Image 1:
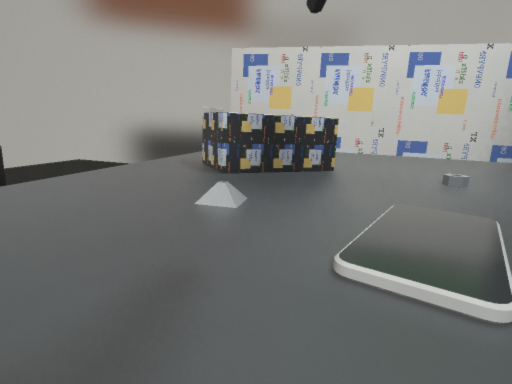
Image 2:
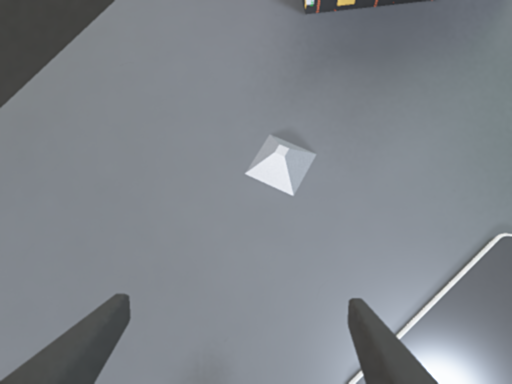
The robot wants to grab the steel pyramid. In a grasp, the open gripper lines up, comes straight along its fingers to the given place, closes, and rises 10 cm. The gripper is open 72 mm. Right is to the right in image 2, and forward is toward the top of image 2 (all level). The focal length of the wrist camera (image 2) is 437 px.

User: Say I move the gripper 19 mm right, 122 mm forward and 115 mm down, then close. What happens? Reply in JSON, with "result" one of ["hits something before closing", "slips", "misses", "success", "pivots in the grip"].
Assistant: {"result": "slips"}

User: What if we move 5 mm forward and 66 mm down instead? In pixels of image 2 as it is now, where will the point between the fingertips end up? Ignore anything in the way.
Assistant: (246, 330)

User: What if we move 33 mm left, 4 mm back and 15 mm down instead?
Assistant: (147, 331)

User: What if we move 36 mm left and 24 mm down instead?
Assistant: (148, 323)

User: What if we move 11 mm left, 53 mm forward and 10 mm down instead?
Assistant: (215, 183)

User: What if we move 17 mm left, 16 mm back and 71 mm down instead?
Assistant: (210, 379)

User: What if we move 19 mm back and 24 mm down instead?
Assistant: (241, 377)
